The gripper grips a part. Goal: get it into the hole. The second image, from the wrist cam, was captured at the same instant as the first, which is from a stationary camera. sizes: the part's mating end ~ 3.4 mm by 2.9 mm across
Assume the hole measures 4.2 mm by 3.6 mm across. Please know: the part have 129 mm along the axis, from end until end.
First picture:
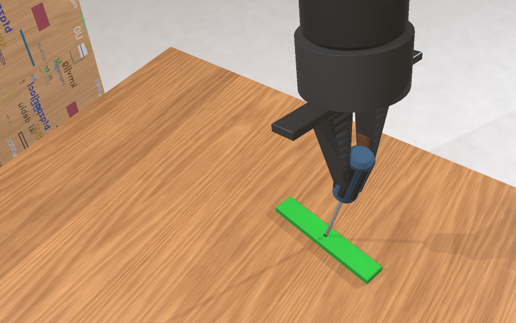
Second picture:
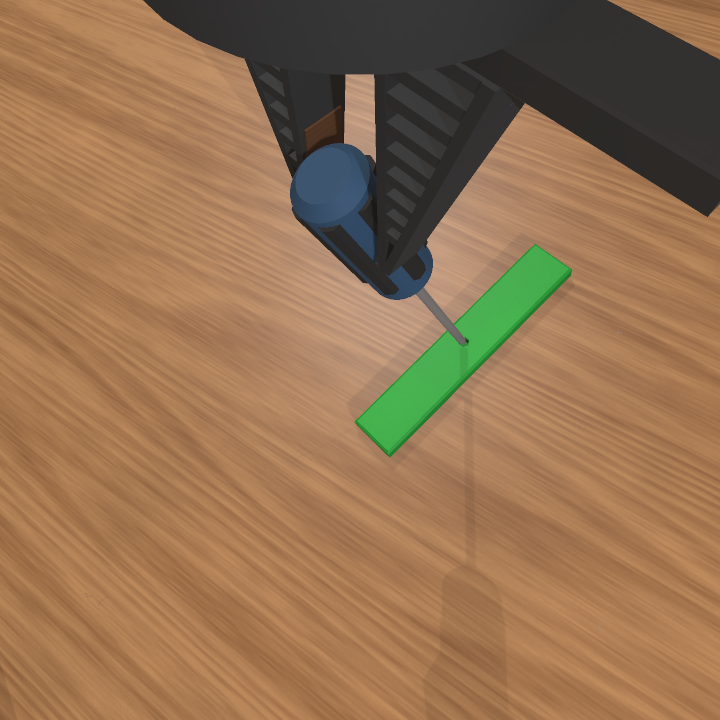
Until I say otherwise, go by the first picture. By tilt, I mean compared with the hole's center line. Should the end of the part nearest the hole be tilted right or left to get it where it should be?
right
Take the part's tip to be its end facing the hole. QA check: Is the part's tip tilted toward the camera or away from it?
The tip is tilted 11° away from the camera.
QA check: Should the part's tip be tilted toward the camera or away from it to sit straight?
The tip should be tilted 11° toward the camera.
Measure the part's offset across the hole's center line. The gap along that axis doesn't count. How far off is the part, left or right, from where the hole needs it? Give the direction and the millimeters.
1 mm right
